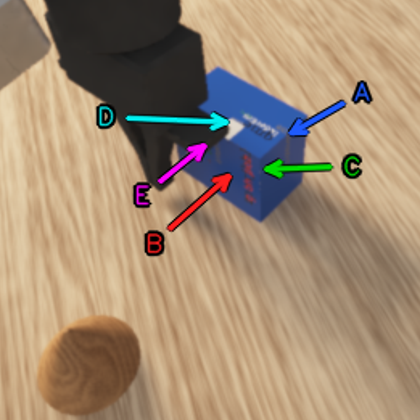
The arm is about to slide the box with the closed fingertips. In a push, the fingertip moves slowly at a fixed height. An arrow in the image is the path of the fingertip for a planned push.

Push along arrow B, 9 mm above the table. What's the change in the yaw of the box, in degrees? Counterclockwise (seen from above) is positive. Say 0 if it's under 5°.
0
